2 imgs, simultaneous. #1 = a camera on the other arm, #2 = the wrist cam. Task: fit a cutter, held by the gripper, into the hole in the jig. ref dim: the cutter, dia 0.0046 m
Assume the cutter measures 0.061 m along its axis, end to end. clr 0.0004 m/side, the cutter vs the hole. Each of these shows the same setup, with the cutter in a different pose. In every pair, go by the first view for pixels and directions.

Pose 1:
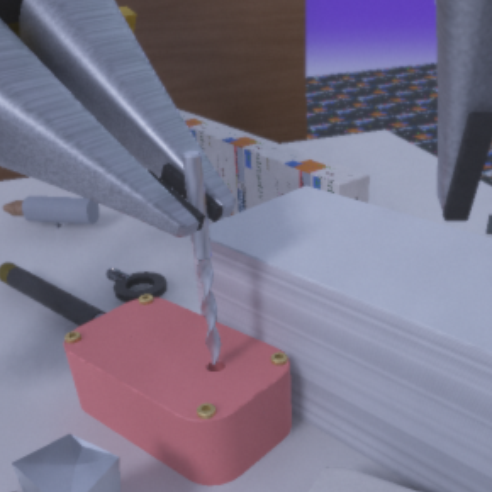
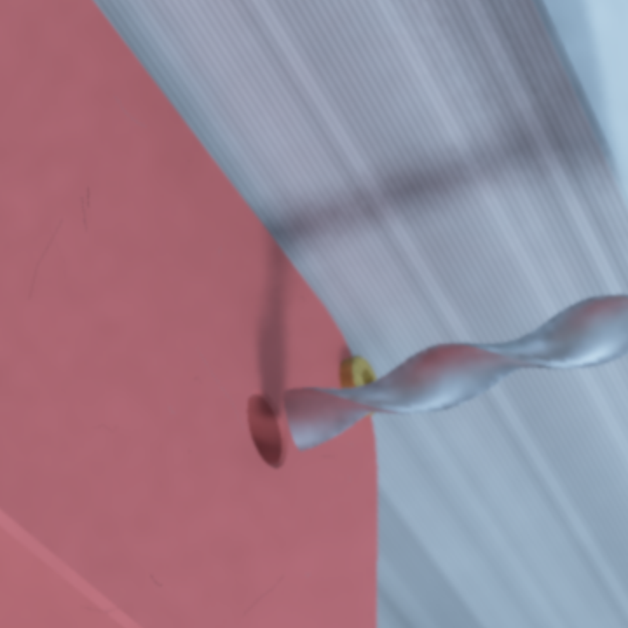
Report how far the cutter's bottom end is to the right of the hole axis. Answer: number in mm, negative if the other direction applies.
0.0

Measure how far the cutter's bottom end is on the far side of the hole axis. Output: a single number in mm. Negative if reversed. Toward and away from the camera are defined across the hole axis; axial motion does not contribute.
0.0

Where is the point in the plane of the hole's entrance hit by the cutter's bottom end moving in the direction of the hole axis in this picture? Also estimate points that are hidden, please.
(215, 366)

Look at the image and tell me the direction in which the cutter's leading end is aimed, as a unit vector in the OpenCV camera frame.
[0.04, 0.81, 0.58]

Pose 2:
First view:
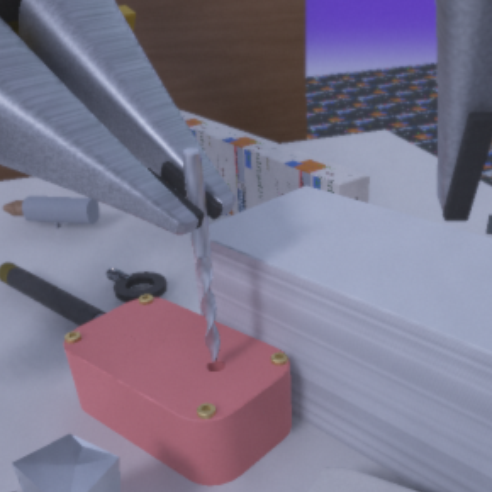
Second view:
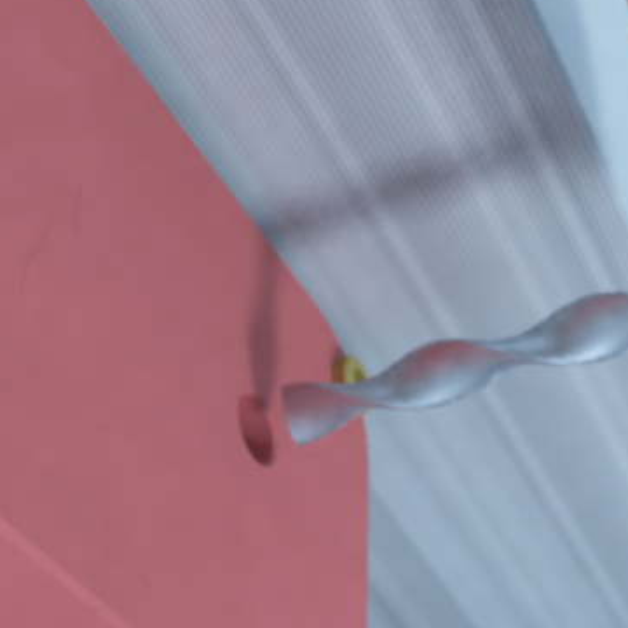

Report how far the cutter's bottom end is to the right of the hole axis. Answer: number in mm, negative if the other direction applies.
-0.2

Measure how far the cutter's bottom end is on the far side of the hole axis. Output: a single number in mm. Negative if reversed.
0.2

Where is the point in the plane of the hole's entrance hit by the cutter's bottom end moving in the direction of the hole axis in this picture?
(215, 365)

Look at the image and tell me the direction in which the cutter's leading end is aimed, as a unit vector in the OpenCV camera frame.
[0.04, 0.81, 0.58]

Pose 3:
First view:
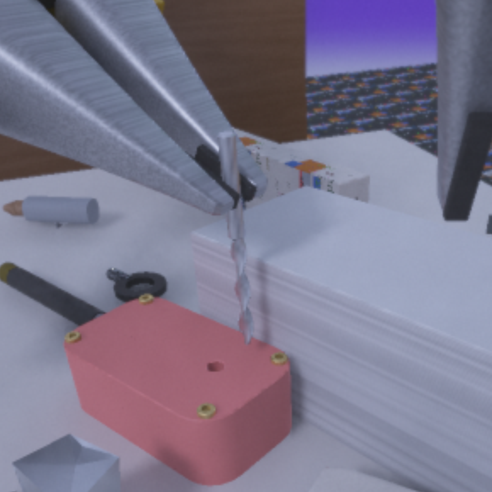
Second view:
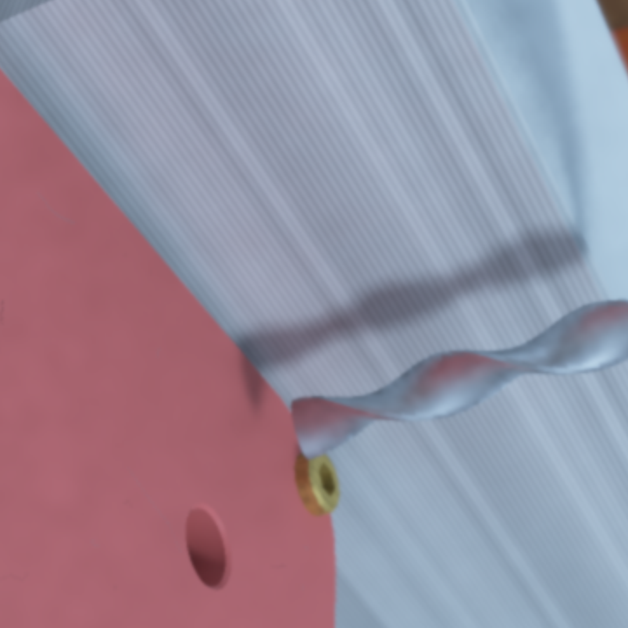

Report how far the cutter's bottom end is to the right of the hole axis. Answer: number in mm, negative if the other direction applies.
10.3

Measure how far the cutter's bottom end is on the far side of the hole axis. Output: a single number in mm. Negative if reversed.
4.9

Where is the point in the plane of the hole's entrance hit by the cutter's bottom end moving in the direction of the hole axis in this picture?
(248, 353)

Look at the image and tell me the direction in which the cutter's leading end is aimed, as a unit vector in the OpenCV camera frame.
[0.07, 0.82, 0.57]
